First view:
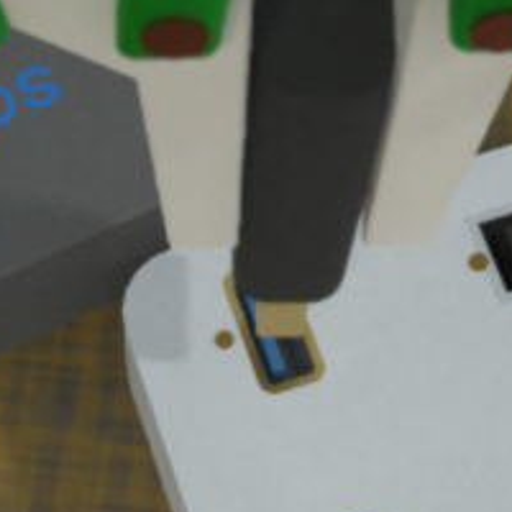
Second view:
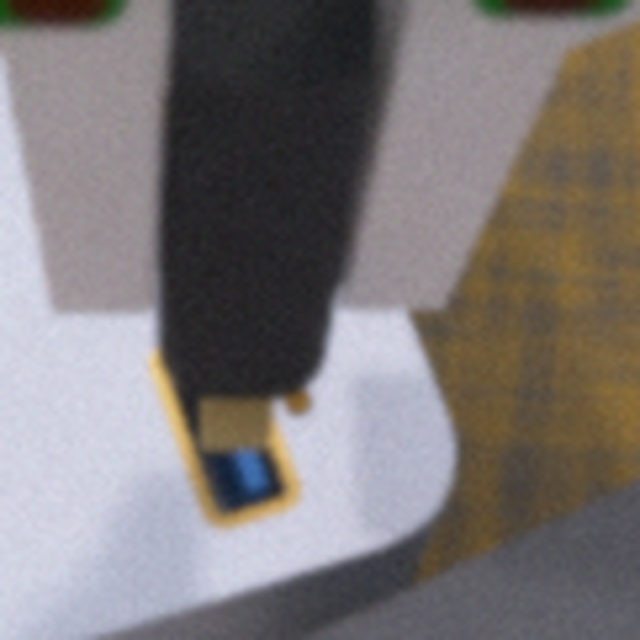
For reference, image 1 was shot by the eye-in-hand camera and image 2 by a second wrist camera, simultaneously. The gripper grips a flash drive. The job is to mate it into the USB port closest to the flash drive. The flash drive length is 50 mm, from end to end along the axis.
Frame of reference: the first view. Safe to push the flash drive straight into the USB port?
No. Twist the flash drive 18° counterclockwise, as seen from its back end. Then slide it straight in.

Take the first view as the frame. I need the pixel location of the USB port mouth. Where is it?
(273, 325)

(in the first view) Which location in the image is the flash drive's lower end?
(278, 281)

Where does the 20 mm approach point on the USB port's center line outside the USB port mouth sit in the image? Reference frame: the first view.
(284, 246)

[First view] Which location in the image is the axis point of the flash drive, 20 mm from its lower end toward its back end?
(293, 191)

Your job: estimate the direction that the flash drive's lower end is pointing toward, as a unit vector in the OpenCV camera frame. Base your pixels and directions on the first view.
[0.06, 0.31, 0.95]

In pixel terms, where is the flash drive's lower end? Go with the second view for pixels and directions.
(233, 366)

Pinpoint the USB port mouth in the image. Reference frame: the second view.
(224, 426)

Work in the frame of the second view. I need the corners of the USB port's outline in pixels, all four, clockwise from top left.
(159, 358), (229, 335), (290, 496), (218, 518)

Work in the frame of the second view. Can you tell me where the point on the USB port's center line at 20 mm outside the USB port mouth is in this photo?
(238, 306)

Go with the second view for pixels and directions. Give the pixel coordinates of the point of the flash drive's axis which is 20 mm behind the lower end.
(245, 231)

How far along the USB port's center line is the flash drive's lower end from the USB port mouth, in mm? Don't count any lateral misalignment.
11.2 mm

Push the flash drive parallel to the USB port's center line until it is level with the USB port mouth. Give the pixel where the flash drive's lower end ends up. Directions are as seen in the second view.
(226, 429)

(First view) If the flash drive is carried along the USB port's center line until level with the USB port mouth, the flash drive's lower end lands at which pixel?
(272, 323)
